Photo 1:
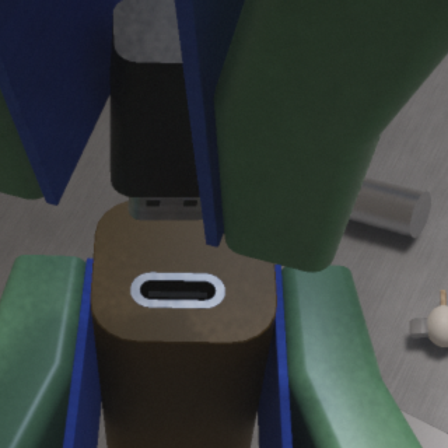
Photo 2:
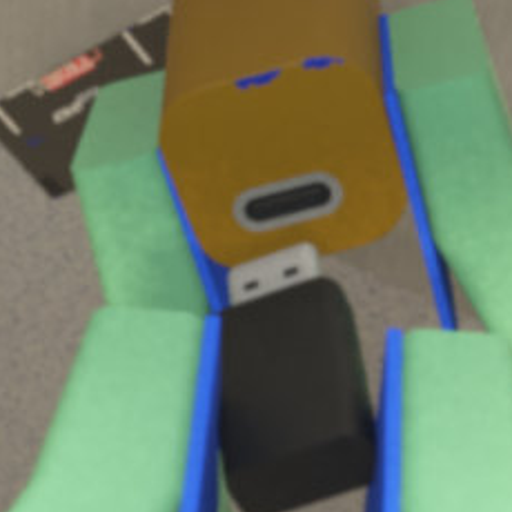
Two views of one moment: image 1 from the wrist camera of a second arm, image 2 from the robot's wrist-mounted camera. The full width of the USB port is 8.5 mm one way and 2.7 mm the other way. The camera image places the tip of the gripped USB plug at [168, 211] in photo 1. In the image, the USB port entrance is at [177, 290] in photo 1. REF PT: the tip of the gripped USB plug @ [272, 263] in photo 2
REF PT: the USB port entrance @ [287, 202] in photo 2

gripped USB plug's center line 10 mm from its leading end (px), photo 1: [175, 151]
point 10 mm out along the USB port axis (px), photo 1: [179, 233]
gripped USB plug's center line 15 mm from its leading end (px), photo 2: [290, 384]
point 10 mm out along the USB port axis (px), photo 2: [289, 262]
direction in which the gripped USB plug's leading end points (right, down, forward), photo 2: [-0.13, -0.74, 0.66]
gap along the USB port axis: 11.8 mm
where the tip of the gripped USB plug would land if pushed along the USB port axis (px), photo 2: [271, 192]
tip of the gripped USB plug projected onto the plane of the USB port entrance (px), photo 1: [168, 279]
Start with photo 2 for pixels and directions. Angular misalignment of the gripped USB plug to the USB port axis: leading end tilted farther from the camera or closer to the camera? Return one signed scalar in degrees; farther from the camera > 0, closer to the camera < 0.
-6
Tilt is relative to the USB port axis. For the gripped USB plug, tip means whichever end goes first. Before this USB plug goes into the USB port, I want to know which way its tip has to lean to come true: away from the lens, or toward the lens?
Away from the lens
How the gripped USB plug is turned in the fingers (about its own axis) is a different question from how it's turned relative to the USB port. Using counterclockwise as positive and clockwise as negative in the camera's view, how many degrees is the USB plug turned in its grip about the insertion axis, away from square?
+23°
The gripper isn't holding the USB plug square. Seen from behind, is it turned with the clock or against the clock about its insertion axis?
It's turned against the clock.
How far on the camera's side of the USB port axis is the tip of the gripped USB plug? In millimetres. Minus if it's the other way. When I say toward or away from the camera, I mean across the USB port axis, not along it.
+1.1
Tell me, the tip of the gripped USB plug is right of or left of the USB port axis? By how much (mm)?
1.5 mm left
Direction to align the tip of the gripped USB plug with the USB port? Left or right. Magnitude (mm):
1.5 mm right
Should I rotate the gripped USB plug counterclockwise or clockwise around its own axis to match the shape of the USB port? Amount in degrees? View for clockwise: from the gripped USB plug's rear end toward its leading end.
4° clockwise
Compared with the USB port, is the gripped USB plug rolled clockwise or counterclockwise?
counterclockwise
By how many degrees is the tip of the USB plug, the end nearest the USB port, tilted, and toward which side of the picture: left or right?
5° to the left
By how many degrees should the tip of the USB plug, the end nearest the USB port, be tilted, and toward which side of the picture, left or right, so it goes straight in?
5° to the right
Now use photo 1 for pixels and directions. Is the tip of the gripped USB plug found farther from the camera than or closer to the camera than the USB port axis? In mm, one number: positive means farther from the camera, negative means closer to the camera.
+1.5
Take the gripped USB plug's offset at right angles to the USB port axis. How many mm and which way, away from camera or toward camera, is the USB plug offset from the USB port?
1.5 mm away from the camera.
